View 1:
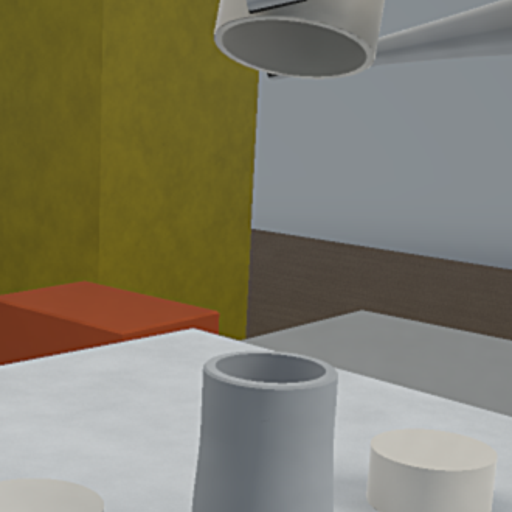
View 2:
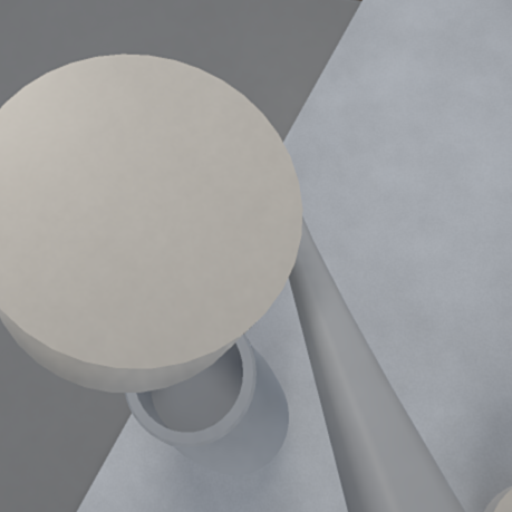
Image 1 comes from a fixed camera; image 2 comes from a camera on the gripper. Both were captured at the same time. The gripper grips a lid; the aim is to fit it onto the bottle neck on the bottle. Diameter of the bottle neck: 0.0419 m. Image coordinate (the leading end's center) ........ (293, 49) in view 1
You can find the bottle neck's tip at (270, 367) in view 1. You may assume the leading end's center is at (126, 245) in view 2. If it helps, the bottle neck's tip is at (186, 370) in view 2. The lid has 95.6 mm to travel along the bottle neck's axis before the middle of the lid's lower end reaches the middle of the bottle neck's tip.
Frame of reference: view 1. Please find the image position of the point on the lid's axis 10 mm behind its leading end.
(299, 17)
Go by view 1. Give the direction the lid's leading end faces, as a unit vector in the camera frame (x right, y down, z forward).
[-0.18, 0.98, -0.09]
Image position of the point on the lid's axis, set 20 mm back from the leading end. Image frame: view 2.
(133, 199)
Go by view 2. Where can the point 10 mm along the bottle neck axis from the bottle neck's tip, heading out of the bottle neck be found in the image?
(178, 363)
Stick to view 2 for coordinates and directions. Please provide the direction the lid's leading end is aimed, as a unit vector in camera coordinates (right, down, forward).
[-0.08, 0.49, 0.87]
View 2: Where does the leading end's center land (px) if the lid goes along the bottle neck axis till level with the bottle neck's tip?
(226, 366)
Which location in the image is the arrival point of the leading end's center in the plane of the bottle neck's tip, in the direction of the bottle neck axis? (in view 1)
(275, 357)
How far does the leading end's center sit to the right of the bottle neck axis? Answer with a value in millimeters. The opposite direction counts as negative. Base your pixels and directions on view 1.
1.4
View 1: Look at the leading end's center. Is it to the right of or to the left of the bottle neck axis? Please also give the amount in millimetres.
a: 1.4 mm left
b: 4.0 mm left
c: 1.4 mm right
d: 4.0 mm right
c
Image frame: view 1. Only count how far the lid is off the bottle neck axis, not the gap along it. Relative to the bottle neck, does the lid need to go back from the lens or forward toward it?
Forward toward the lens, 12.2 mm.
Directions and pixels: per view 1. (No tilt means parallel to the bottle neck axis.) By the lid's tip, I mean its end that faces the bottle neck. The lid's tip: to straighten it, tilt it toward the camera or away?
Away, by 20.7°.
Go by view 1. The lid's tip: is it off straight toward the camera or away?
Toward, by 20.7°.
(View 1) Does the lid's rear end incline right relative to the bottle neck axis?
Yes
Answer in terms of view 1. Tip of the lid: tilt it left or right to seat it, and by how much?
Right by 6.5°
